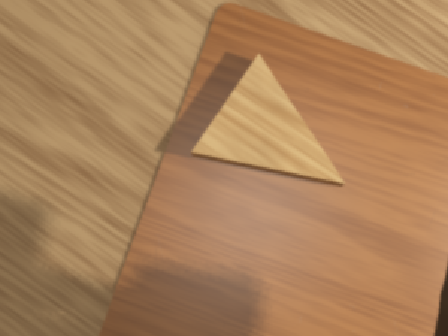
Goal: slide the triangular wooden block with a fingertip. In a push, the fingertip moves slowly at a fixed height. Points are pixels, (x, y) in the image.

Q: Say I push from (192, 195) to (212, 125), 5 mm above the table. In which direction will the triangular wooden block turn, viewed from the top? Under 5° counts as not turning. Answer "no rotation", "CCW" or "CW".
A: CW

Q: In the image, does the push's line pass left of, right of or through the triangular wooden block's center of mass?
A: Left of it

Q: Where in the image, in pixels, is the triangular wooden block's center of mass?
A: (264, 132)
